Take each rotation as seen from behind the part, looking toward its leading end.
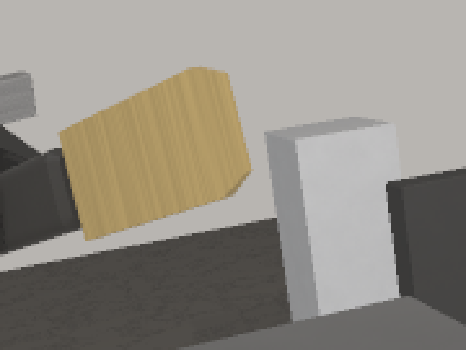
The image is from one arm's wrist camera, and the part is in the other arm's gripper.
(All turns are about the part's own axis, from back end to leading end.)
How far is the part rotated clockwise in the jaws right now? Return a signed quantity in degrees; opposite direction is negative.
-8
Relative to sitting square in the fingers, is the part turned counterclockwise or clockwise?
counterclockwise
